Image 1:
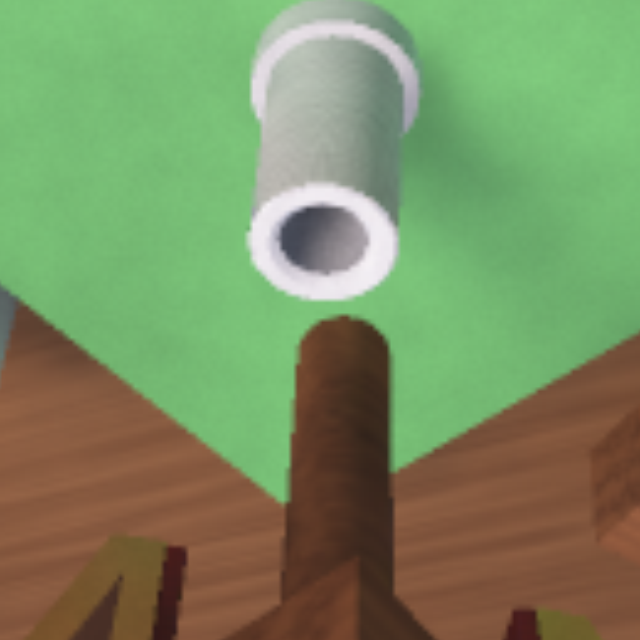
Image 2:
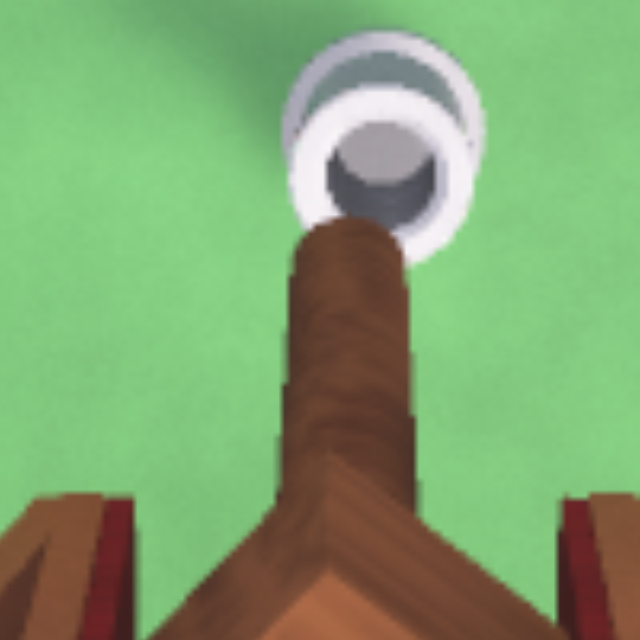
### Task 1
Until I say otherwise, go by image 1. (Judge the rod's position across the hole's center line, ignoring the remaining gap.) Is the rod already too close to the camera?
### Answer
Yes
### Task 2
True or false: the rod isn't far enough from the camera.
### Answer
True
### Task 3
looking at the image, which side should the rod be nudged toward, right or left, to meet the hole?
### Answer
left
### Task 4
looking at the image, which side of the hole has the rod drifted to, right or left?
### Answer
right
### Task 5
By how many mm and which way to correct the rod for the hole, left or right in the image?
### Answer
3.0 mm left
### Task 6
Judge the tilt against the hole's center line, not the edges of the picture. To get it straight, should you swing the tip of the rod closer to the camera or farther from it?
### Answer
closer
